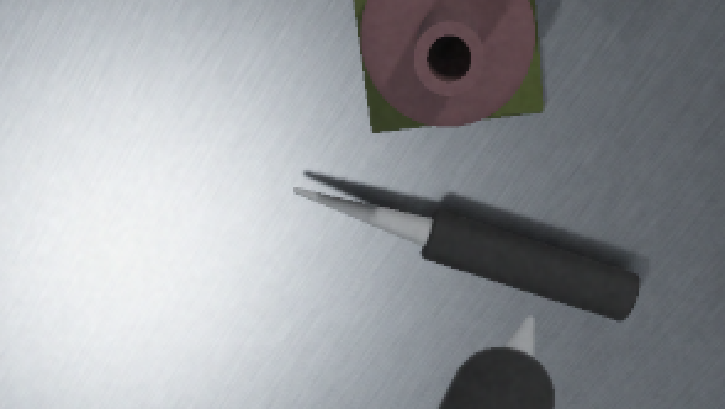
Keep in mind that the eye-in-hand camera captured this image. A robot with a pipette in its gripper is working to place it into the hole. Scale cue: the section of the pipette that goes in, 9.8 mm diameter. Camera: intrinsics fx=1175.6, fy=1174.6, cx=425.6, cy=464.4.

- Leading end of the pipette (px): (529, 321)
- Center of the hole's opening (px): (449, 59)
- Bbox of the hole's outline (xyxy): [427, 35, 471, 82]
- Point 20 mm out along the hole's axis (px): (449, 69)
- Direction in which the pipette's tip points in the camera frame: [0.17, -0.37, 0.91]

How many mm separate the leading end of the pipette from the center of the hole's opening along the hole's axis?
Can't tell exactly when looking along the axis: about 61 to 94 mm. A side view would help.
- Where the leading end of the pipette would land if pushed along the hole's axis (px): (506, 215)

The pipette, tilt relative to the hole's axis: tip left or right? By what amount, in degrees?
9.4 degrees right

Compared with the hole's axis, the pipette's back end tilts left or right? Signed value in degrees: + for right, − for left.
-9.4

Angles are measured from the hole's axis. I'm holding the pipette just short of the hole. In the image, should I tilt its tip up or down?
Up

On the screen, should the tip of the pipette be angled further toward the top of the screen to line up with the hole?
Yes

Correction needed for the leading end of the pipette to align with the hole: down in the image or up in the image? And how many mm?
39.8 mm up

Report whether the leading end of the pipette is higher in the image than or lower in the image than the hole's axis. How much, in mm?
39.8 mm lower
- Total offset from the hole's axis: 42.8 mm
